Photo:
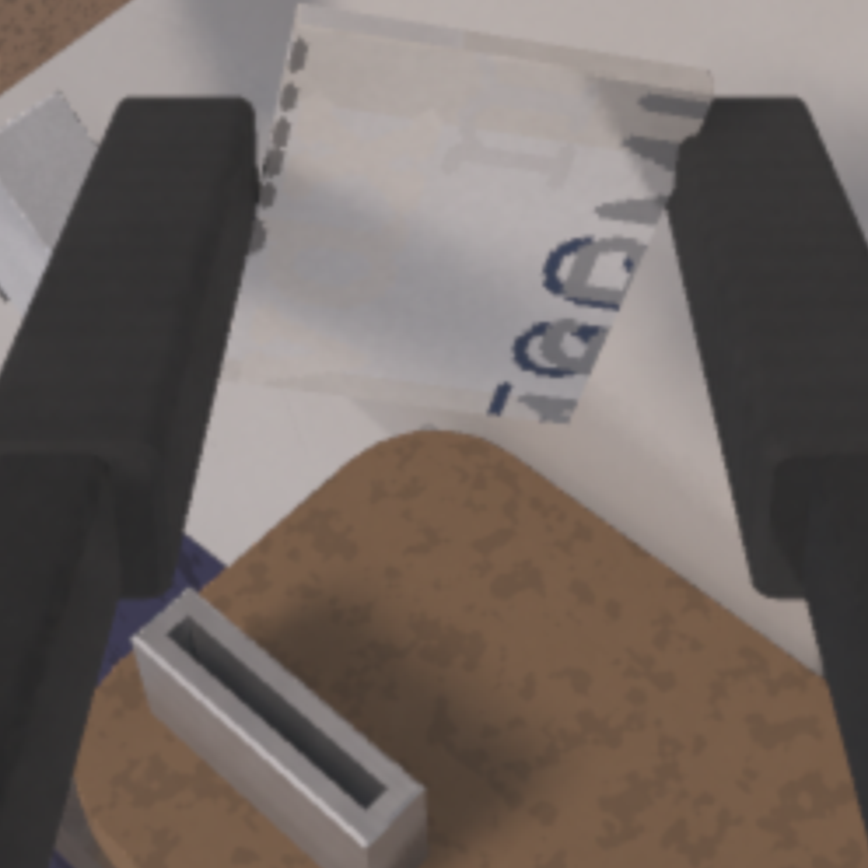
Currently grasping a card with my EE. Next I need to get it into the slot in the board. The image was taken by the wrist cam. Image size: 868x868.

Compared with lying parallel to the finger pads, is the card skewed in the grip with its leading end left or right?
left
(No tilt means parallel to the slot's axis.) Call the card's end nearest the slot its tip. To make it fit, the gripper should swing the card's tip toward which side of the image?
Right
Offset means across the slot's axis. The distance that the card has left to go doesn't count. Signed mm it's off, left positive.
-12.0 mm
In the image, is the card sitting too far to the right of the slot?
Yes
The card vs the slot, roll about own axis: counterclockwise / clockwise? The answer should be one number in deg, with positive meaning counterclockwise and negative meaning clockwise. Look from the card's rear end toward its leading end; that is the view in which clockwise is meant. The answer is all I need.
43
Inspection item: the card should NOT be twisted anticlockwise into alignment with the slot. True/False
True
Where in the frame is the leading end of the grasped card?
(396, 392)
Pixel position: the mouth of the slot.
(273, 709)
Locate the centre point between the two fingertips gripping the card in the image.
(461, 154)
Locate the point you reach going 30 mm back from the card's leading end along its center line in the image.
(501, 73)
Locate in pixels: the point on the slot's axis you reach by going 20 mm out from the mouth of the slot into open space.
(251, 584)
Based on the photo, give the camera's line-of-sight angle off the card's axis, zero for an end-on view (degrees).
39 deg
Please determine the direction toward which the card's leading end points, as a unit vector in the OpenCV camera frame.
[-0.22, 0.67, 0.71]
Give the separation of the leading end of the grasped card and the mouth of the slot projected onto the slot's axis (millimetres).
44.3 mm
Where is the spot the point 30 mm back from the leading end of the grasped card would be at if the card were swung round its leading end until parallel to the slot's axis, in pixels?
(377, 68)
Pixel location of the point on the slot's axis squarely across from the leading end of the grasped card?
(218, 394)
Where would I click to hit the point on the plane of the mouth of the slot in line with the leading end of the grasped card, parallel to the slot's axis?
(414, 707)
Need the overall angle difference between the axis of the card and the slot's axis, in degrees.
13 deg
